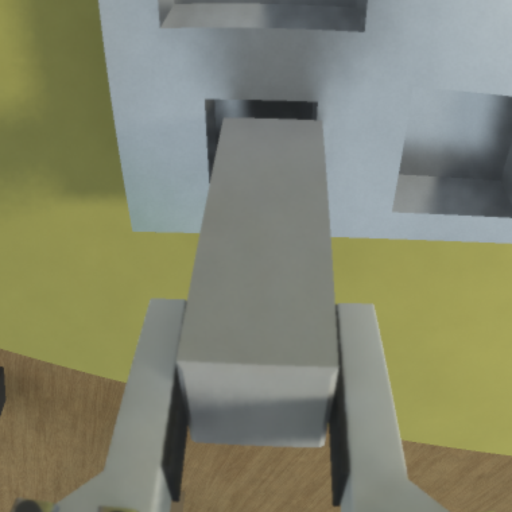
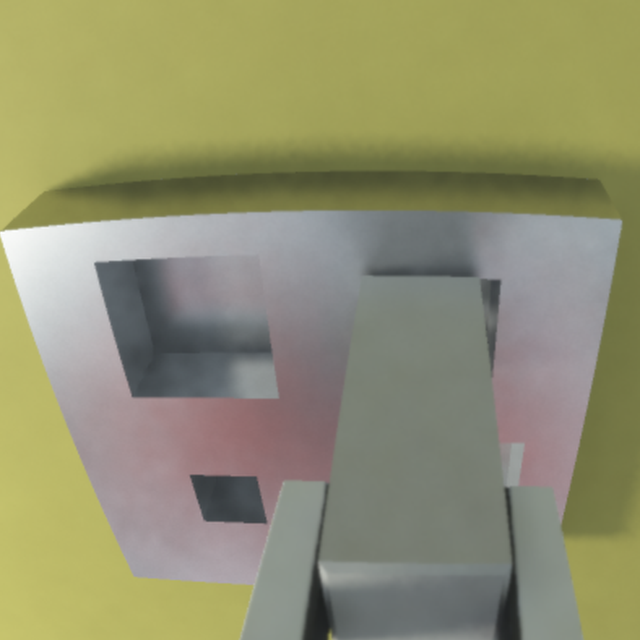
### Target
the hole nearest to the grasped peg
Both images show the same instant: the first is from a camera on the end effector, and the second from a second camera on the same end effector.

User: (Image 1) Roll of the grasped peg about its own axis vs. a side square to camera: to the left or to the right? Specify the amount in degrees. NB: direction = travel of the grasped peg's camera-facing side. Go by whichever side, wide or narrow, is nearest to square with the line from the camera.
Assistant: left, 2°
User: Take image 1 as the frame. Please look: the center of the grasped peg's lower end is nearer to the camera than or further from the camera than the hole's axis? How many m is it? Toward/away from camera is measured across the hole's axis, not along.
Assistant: further, 0.0030 m
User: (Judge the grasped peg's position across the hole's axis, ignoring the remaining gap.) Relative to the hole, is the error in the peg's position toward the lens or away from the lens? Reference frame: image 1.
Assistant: Away from the lens
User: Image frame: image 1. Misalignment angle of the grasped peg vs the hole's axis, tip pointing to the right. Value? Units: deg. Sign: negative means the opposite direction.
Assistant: 0
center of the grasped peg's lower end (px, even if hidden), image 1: (272, 157)
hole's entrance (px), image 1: (260, 148)
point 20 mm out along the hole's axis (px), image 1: (257, 186)
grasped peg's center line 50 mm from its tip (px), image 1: (265, 273)
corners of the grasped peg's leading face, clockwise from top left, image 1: (228, 119), (317, 122), (312, 193), (230, 191)
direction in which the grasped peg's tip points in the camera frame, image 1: [0.03, -0.68, 0.73]
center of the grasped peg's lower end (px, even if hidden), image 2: (420, 322)
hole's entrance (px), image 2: (433, 332)
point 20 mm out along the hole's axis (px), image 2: (433, 379)
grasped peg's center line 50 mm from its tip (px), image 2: (417, 458)
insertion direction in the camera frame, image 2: [0.01, -0.67, 0.74]
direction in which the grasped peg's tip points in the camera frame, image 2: [0.00, -0.66, 0.75]
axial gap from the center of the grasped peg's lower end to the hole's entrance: 0.0003 m
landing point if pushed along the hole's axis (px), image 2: (420, 322)
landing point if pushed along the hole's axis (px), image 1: (272, 157)
